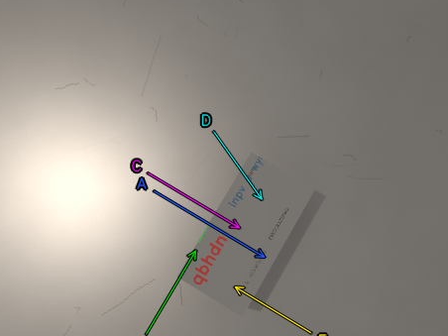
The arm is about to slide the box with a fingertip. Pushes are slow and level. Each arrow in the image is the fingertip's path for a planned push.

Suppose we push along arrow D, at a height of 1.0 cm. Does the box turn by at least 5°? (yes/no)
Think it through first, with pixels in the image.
The push goes from (213, 131) to (261, 199).
In the image, it goes mostly down.
The center of mass is at (246, 231).
The push's line passes right of the center of mass.
Pushing down, right of the center of mass, turns it clockwise.
Answer: yes
